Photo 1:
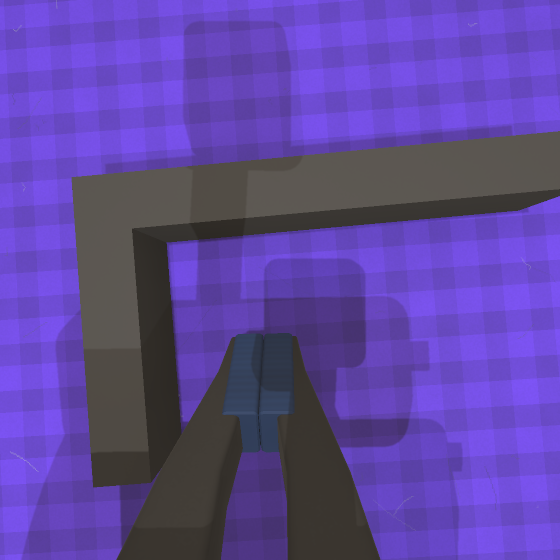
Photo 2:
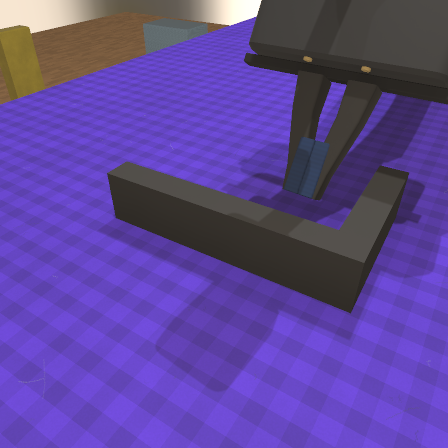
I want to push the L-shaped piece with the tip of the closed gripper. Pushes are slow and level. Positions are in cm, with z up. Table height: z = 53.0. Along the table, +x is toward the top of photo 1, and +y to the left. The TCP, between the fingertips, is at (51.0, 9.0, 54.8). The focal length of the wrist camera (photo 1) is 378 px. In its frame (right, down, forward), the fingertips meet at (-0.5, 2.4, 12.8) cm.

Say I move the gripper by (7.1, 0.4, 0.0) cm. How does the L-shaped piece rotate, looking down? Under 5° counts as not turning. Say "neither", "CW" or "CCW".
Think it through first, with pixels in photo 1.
The push goes from (264, 351) to (254, 144).
In photo 1, it goes mostly up.
The center of mass is at (259, 246).
The push's line passes through the center of mass.
Pushing up, through the center of mass, slides it with almost no turn.
Answer: neither
